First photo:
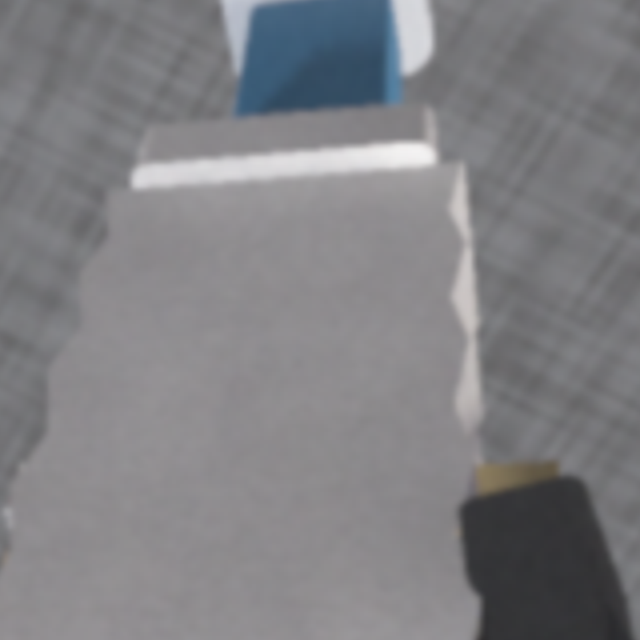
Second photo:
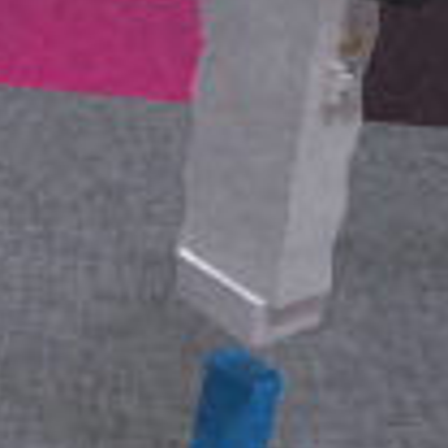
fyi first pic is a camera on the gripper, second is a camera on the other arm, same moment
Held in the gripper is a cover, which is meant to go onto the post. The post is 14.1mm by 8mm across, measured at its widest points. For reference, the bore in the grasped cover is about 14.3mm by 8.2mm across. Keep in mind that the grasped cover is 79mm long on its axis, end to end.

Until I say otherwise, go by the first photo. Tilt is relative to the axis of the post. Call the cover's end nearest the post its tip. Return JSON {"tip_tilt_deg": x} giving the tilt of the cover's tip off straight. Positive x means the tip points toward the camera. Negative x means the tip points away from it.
{"tip_tilt_deg": -5}
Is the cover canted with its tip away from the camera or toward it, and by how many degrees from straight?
Tip away from the camera, 5°
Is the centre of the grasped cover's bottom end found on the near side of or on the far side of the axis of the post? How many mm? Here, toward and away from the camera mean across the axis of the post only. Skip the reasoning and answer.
Near side, 3.4 mm
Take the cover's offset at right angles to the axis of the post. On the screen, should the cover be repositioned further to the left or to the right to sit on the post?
It should be repositioned further to the right.
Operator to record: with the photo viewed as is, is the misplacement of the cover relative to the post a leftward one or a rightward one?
Leftward
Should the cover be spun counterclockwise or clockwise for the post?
Counterclockwise
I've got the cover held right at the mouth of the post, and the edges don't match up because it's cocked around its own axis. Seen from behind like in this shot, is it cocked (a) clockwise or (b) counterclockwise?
a
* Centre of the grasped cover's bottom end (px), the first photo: (297, 211)
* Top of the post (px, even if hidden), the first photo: (313, 179)
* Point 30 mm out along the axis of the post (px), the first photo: (298, 358)
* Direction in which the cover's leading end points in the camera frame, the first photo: [0.12, -0.35, 0.93]
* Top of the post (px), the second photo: (245, 360)
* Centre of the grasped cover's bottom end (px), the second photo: (245, 308)
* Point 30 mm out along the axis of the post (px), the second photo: (275, 221)
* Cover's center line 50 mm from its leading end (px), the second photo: (281, 47)
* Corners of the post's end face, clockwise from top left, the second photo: (213, 349), (235, 341), (279, 371), (257, 379)
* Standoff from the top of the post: 12.7 mm
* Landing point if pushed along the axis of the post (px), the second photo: (233, 365)
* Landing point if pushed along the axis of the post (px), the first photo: (304, 142)
